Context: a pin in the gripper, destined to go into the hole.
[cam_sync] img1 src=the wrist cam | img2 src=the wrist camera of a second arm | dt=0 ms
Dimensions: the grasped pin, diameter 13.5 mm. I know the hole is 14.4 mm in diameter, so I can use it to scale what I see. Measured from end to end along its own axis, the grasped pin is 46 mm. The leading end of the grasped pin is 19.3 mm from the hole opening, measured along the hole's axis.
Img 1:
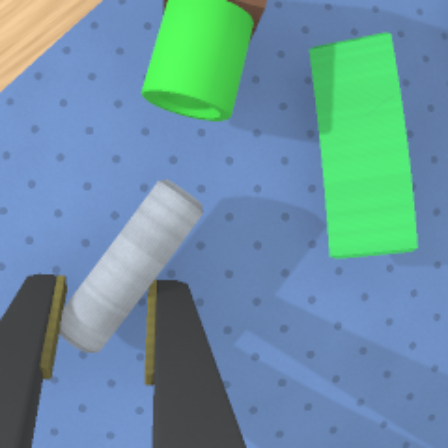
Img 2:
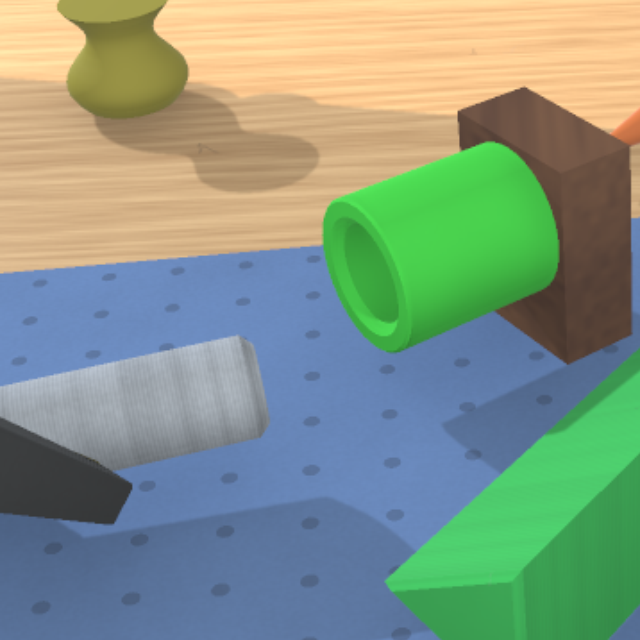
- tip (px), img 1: (184, 191)
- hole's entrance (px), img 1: (185, 106)
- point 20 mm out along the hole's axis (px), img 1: (163, 187)
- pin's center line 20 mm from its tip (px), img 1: (135, 258)
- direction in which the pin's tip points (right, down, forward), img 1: [0.59, -0.79, 0.16]
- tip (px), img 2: (261, 383)
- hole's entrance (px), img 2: (363, 277)
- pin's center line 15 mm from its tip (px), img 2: (144, 409)
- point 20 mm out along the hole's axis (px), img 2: (231, 330)
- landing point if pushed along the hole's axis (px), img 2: (387, 329)
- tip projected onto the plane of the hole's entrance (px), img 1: (204, 117)

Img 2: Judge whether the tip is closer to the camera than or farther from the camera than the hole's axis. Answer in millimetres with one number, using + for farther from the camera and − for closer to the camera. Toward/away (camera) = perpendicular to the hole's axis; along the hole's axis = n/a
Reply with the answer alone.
-1

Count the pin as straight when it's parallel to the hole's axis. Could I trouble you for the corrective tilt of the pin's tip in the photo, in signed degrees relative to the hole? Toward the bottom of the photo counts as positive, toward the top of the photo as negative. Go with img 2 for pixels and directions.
-10.5°

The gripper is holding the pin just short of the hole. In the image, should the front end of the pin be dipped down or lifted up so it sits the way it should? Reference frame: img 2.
up

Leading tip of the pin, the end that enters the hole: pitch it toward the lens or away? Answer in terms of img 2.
Away
